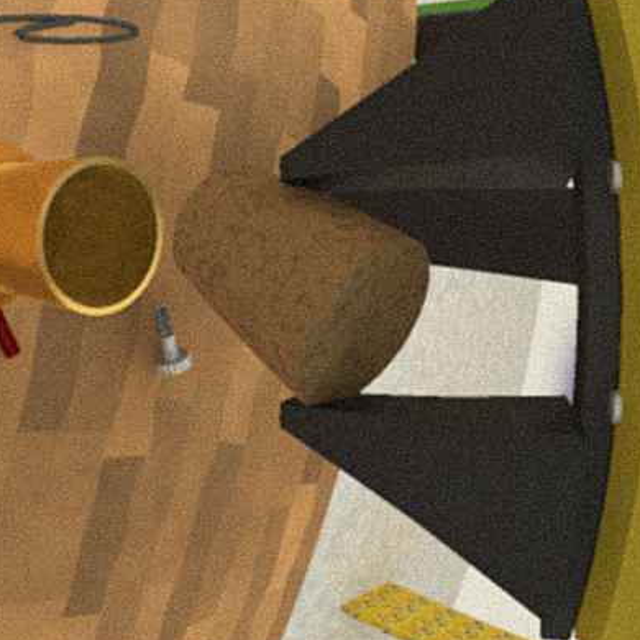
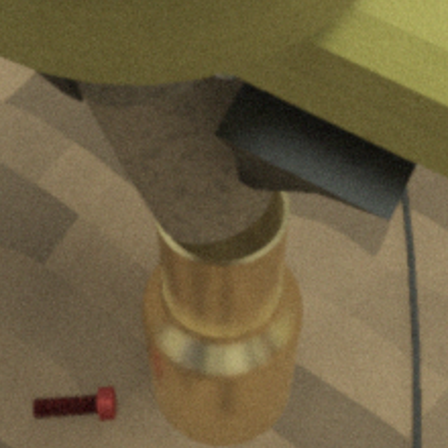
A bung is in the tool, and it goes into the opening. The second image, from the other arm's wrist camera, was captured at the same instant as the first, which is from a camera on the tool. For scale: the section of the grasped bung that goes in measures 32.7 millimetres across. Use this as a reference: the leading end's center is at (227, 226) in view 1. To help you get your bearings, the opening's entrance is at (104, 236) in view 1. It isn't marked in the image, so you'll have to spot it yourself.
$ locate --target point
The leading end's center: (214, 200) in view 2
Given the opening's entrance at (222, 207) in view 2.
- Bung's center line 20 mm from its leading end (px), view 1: (288, 269)
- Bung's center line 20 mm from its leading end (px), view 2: (188, 135)
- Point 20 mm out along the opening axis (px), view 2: (222, 163)
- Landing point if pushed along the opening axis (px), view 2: (215, 253)
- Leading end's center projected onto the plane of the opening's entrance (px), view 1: (150, 220)

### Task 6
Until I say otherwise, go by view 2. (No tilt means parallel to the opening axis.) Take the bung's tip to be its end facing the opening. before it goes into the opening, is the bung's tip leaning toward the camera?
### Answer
yes

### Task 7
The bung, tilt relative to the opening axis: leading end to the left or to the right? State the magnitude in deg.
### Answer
17 deg right

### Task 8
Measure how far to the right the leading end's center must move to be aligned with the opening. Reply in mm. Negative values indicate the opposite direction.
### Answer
2.0

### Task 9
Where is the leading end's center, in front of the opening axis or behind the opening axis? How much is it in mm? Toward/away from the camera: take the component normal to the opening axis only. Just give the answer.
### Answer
14.5 mm in front

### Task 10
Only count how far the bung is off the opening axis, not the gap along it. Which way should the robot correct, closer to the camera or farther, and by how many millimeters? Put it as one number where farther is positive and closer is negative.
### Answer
+14.5 mm

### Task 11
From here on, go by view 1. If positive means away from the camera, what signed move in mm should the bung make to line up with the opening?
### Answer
-13.8 mm
